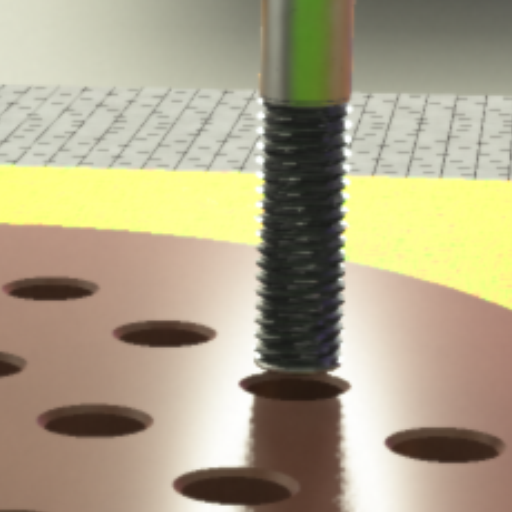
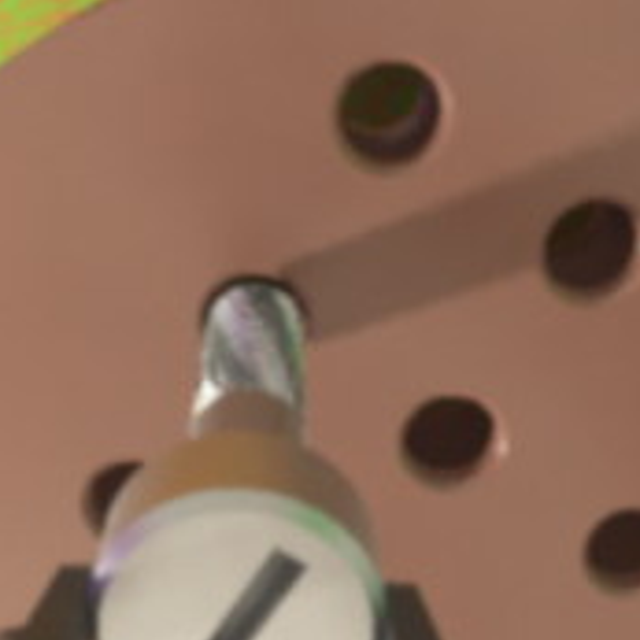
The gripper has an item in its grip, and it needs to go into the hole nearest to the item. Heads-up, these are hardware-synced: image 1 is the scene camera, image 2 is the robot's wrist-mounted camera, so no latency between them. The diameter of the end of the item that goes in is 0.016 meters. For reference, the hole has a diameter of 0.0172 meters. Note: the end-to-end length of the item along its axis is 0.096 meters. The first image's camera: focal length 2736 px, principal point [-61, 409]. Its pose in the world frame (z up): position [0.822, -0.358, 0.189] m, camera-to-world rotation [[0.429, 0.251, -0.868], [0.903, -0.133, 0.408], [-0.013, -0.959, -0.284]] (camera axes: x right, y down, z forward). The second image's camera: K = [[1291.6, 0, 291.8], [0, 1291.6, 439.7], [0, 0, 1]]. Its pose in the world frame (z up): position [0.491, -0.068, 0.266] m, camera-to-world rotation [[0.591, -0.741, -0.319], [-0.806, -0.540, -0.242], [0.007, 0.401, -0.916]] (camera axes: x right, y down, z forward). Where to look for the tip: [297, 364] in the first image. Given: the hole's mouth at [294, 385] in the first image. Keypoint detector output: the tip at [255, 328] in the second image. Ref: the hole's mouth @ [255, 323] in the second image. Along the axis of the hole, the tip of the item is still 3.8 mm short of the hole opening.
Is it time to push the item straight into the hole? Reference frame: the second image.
Yes. It's lined up and straight, so push it straight in.
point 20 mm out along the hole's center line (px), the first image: [297, 274]
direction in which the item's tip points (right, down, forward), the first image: [0.01, 0.96, 0.28]
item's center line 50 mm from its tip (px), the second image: [247, 448]
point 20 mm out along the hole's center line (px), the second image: [253, 364]
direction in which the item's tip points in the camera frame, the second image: [-0.01, -0.40, 0.92]
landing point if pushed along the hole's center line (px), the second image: [255, 321]
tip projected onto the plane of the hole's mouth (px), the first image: [297, 385]
